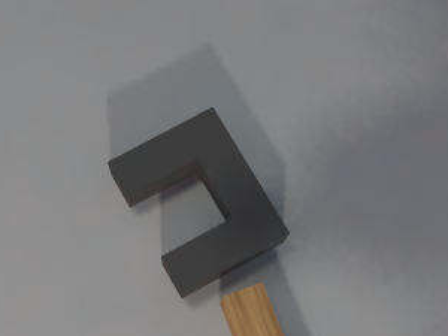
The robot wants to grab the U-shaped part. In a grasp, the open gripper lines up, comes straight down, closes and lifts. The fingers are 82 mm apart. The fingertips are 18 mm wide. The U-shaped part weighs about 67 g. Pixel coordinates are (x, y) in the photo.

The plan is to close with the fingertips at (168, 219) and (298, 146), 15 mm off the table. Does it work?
Yes.
